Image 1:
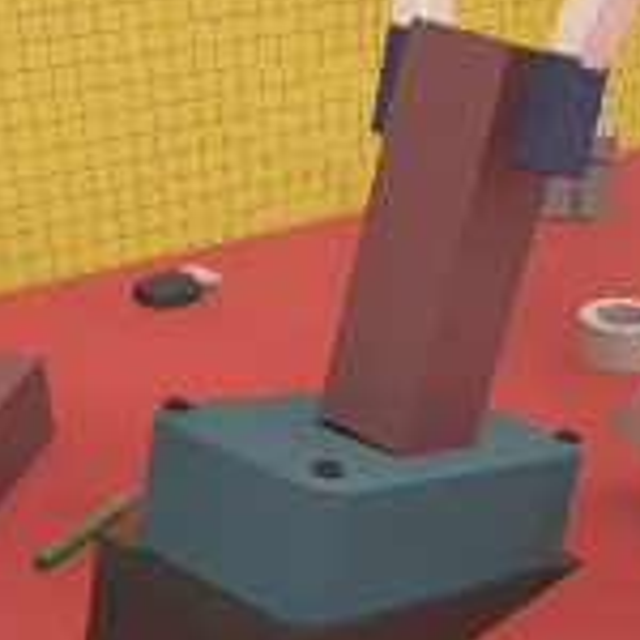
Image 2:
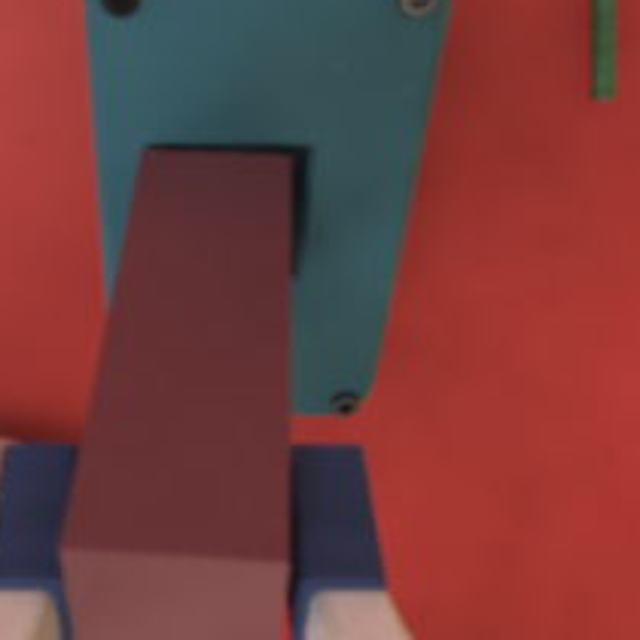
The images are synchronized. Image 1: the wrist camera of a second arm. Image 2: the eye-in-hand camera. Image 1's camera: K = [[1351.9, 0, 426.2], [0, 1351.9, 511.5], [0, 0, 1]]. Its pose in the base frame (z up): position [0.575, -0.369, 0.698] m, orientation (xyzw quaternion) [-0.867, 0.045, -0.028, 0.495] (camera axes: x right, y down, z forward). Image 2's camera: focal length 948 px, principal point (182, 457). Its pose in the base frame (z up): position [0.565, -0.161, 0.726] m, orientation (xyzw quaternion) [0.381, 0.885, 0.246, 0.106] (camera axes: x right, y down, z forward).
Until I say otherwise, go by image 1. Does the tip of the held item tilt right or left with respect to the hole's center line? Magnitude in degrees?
left, 3 degrees
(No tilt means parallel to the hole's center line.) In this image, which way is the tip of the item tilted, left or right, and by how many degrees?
Left, 3 degrees
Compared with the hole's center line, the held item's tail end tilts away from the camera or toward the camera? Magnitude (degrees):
toward, 3 degrees
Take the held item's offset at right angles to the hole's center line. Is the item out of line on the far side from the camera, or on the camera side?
On the camera side, 2.3 mm.
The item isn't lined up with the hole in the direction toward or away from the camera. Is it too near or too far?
Too near
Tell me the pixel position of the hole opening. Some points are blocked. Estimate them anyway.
(389, 431)
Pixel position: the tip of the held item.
(396, 430)
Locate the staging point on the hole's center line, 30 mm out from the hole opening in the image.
(417, 287)
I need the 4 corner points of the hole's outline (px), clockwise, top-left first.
(305, 417), (384, 410), (473, 445), (396, 455)
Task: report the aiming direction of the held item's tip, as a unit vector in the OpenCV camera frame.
[-0.25, 0.91, 0.34]
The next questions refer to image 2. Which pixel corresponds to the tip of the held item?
(214, 216)
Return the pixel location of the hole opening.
(228, 218)
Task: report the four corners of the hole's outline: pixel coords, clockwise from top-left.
(151, 149), (310, 149), (296, 278), (155, 278)
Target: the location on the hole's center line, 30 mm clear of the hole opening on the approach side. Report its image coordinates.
(235, 337)
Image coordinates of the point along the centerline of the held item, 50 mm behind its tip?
(192, 437)
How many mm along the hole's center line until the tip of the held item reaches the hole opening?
1.1 mm
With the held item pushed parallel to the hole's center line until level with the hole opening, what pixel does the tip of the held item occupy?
(213, 212)
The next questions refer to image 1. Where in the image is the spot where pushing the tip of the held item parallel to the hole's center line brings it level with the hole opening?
(395, 435)
